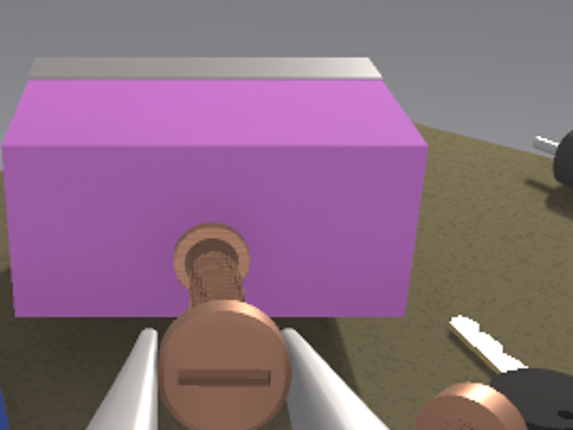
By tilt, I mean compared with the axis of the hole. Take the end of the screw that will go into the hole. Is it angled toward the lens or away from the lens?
Away from the lens
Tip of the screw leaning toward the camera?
No
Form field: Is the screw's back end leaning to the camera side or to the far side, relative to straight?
The back end leans 12° to the camera side.
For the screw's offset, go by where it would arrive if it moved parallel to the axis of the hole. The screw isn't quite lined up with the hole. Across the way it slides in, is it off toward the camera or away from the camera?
toward
